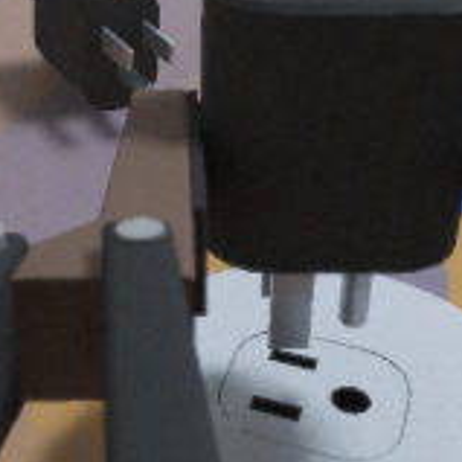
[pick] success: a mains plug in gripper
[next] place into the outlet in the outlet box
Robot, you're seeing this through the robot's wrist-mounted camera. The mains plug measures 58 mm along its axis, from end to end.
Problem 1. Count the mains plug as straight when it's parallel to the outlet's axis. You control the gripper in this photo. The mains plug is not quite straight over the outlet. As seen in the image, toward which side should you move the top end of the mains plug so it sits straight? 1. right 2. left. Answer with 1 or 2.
1
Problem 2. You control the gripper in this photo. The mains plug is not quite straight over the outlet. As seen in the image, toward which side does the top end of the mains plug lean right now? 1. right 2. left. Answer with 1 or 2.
2
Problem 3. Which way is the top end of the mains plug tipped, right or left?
It's tipped left.
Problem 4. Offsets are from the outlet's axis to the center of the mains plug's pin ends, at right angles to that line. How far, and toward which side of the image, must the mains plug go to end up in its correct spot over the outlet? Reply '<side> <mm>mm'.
right 1.6mm
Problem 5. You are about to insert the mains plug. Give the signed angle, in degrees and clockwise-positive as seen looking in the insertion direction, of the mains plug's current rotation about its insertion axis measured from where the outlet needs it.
-19.1°
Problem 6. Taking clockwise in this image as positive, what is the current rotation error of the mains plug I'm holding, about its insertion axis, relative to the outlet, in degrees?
-19.1°
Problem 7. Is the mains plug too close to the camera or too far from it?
Too far
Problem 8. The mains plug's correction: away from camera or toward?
Toward the camera.
